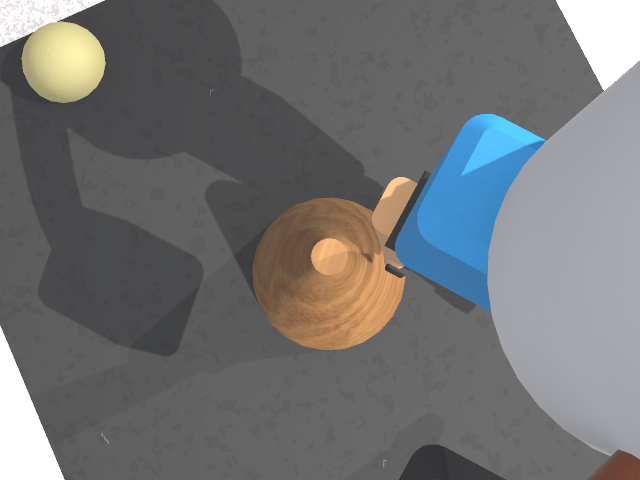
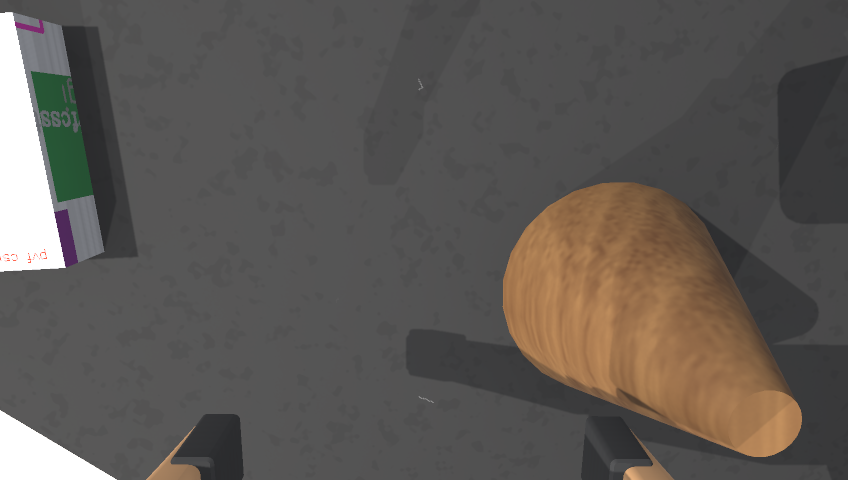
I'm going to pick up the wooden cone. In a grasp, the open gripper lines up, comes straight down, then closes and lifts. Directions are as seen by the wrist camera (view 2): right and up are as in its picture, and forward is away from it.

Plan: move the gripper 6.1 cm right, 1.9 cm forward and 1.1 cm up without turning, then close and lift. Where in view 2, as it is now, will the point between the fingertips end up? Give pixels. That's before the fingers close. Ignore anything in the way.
[675, 368]

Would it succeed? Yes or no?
Yes

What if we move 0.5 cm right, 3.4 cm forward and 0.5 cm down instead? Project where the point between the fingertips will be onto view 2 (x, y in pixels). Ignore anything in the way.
[434, 415]

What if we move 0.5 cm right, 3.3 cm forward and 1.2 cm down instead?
[435, 444]

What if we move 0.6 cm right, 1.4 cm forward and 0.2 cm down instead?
[439, 430]
